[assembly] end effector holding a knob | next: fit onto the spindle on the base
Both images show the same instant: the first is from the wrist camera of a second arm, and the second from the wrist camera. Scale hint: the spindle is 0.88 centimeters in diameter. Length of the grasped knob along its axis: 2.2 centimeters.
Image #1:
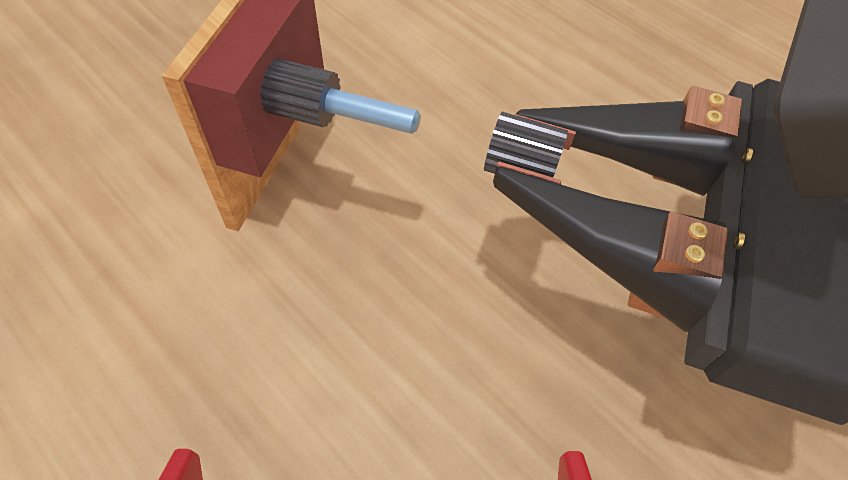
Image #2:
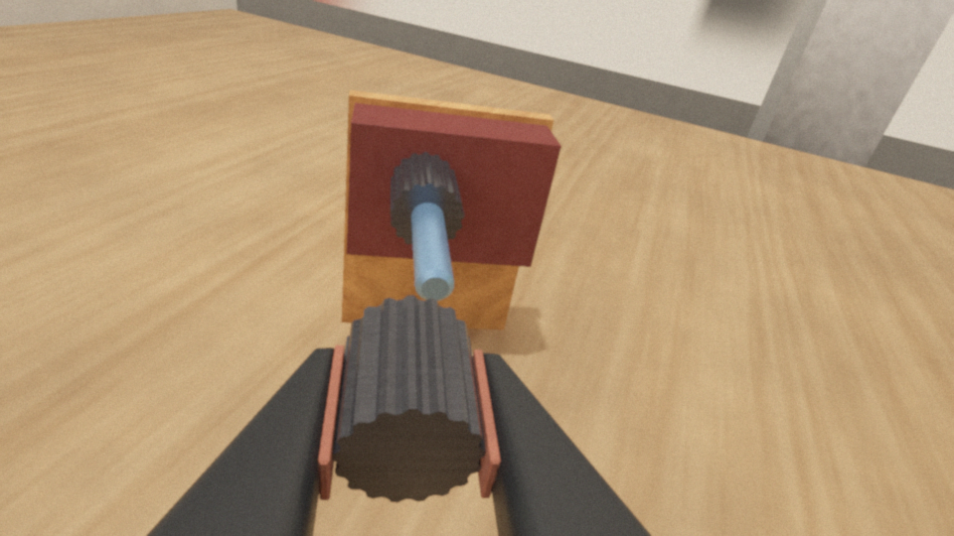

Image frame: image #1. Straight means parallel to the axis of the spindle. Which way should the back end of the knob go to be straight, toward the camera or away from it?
Toward the camera, by 2°.
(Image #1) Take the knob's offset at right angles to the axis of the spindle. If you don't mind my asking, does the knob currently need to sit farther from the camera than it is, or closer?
farther
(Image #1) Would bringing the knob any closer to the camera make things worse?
Yes
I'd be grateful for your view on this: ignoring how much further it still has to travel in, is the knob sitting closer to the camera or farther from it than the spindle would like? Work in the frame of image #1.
closer
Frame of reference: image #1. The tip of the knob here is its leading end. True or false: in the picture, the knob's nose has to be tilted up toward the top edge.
False
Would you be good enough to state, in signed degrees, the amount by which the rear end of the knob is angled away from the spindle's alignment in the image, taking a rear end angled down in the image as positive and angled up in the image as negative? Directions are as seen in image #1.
+2°
